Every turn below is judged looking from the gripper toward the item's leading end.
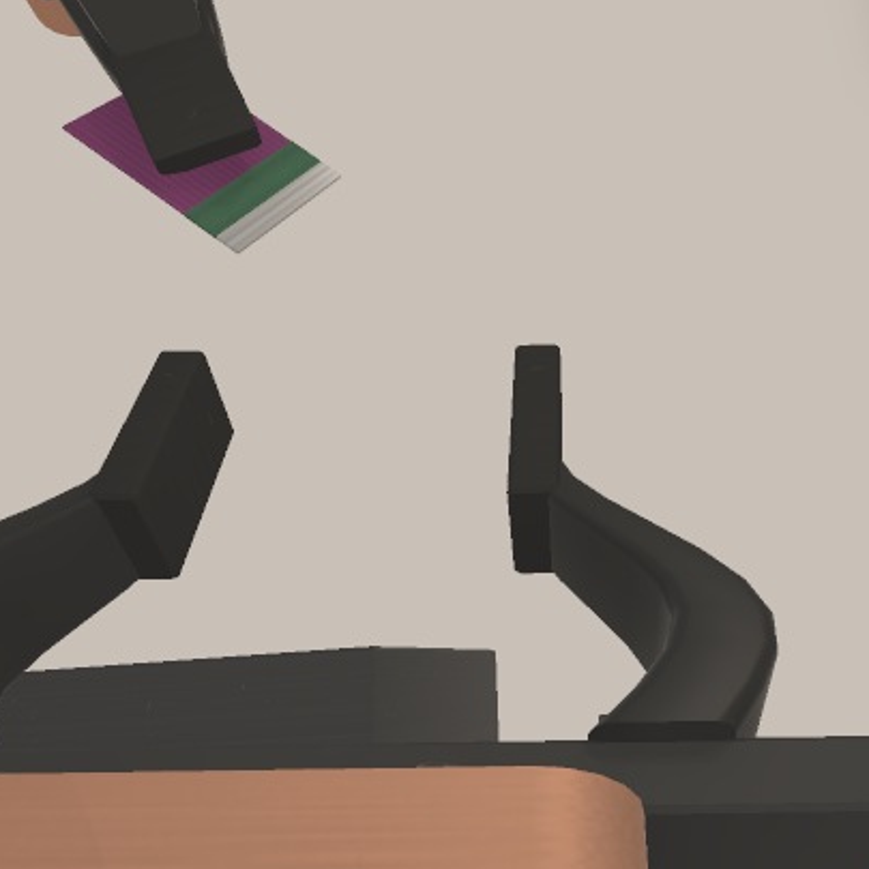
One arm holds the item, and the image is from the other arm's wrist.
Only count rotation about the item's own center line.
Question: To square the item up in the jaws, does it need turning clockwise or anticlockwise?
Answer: Clockwise
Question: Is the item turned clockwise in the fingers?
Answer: No
